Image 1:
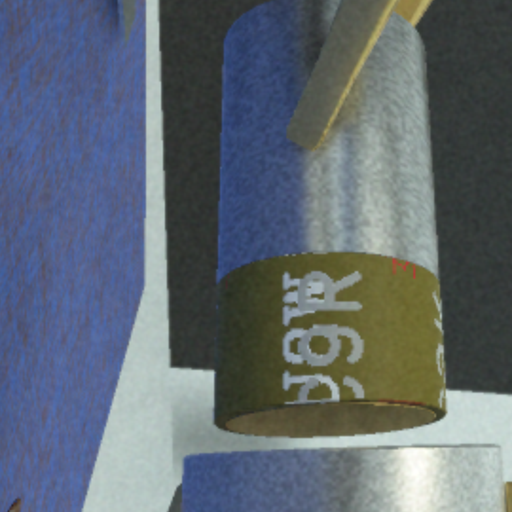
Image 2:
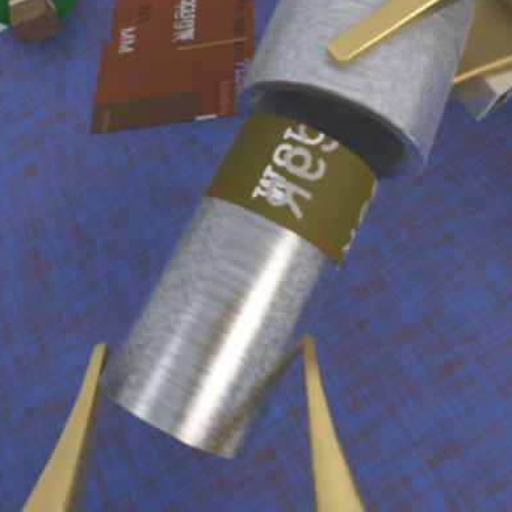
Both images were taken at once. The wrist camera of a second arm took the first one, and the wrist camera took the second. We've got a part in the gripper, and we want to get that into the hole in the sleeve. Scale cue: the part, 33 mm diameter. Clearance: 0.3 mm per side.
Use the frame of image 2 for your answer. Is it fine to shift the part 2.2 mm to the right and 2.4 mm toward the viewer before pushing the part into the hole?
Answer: No. Swing the part's tail end 6° to the right, pivoting on its tip. Then make that move, and push it straight in.
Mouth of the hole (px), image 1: x=346, y=450
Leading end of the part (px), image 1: x=332, y=422
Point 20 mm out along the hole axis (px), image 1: x=345, y=309
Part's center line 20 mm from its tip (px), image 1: x=330, y=290
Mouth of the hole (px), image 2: x=326, y=139
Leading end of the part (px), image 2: x=309, y=155
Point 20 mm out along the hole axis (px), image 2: x=294, y=222
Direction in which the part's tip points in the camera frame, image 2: [0.45, -0.86, 0.23]
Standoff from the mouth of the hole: 4.0 mm
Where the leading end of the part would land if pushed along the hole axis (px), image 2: x=315, y=140
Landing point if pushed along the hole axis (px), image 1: x=332, y=451
